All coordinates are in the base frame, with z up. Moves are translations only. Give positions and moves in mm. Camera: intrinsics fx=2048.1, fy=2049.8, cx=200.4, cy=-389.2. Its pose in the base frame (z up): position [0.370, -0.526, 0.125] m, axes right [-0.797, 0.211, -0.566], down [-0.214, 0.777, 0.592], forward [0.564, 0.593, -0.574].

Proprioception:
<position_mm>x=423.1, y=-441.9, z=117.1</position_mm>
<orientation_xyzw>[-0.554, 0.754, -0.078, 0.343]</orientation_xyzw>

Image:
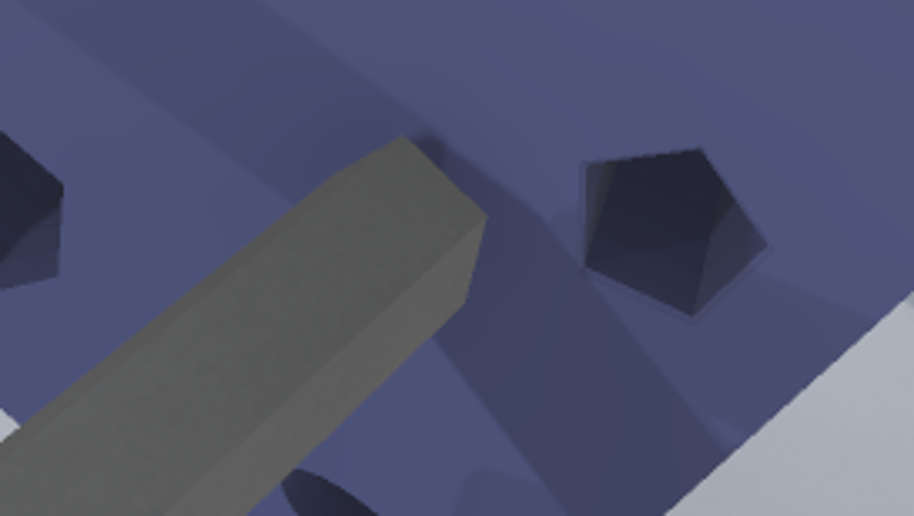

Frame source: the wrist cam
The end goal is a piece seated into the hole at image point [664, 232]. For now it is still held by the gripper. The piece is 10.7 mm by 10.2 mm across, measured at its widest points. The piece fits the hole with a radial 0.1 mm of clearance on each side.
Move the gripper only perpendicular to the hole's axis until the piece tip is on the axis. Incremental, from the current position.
x=-13.9, y=-0.1, z=-4.8
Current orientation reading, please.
[-0.554, 0.754, -0.078, 0.343]
